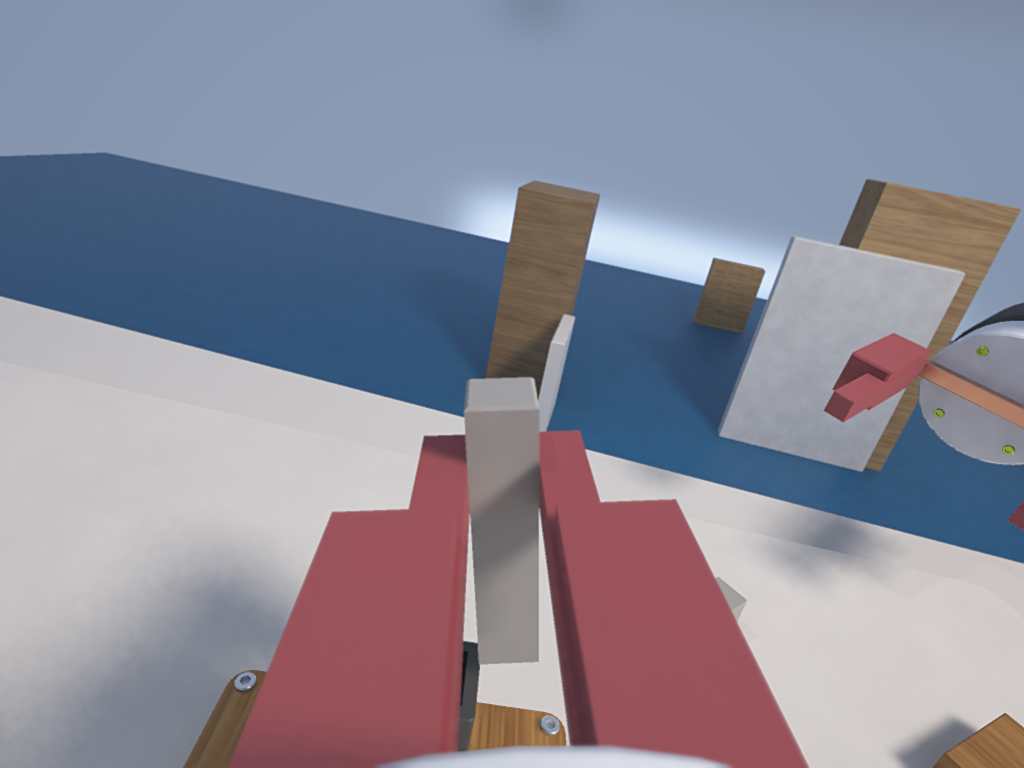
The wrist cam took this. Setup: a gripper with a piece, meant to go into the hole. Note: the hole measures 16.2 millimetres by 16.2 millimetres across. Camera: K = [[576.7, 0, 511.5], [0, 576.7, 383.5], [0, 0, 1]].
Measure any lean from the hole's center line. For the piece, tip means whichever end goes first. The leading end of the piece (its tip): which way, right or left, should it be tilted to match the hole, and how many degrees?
Left, 11°
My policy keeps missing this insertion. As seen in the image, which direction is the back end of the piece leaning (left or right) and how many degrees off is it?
Left, 11 degrees
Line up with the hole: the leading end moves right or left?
Left
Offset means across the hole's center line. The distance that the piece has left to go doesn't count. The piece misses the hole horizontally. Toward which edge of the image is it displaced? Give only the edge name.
right
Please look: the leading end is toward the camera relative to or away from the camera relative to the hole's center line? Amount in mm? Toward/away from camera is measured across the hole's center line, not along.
3.8 mm away
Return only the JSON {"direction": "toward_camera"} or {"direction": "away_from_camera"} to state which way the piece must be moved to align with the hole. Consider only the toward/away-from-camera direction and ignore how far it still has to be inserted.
{"direction": "toward_camera"}
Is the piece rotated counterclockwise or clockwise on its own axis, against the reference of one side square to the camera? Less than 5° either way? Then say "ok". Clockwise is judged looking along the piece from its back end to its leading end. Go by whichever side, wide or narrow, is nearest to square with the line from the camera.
ok
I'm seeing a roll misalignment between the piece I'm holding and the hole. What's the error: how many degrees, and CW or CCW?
4° CCW
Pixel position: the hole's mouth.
(435, 672)
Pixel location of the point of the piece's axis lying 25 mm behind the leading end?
(506, 565)
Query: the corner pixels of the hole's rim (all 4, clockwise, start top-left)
(410, 642), (468, 651), (462, 705), (398, 696)
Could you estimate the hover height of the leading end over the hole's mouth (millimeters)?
12.8
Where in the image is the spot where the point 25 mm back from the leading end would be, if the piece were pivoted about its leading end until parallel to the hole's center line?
(525, 568)
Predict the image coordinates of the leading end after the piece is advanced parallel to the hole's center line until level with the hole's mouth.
(500, 674)
